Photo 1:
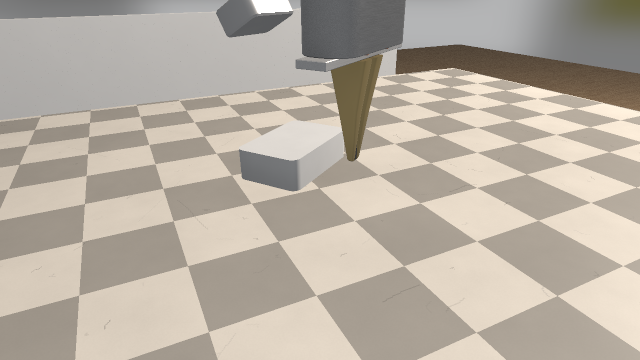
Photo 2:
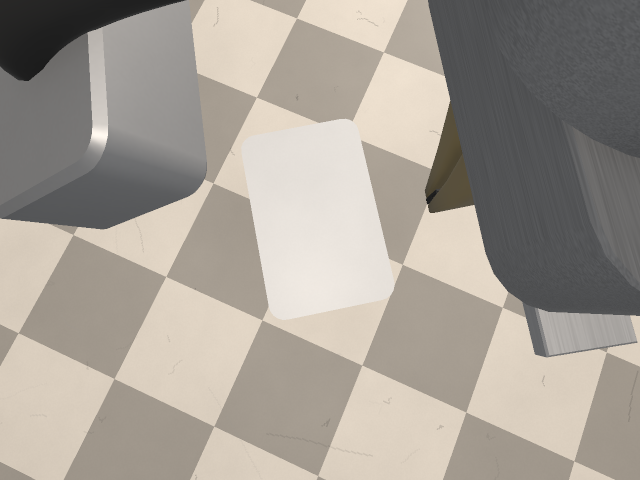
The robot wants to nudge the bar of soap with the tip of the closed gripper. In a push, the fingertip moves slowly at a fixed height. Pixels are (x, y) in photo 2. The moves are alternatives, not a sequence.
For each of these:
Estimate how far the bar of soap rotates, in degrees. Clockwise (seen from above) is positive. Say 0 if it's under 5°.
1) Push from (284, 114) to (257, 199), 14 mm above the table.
-28
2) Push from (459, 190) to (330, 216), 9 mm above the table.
0
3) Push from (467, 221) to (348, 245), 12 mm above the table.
12
